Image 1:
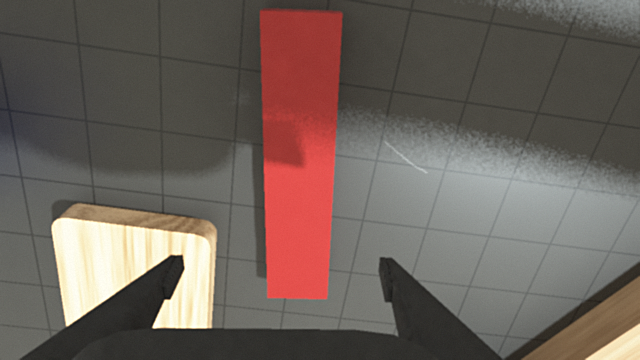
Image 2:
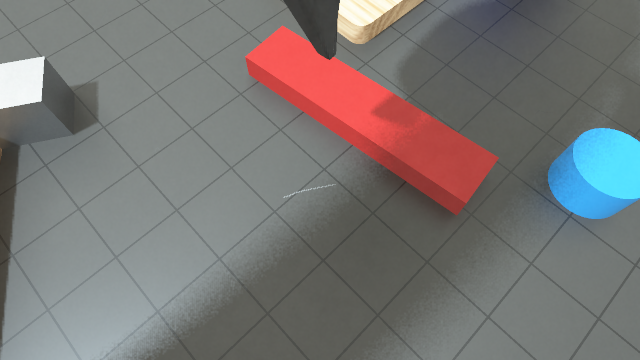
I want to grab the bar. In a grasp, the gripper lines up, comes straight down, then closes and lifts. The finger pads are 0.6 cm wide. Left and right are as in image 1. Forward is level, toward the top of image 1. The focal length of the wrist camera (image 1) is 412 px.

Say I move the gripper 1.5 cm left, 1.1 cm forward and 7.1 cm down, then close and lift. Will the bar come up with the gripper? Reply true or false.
false

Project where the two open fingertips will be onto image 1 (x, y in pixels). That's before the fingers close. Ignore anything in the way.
(193, 147) and (327, 149)

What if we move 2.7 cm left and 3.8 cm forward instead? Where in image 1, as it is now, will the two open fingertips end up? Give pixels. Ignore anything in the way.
(68, 148) and (291, 152)

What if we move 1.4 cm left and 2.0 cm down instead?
(162, 227) and (334, 229)

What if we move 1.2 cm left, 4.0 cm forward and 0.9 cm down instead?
(134, 130) and (343, 134)
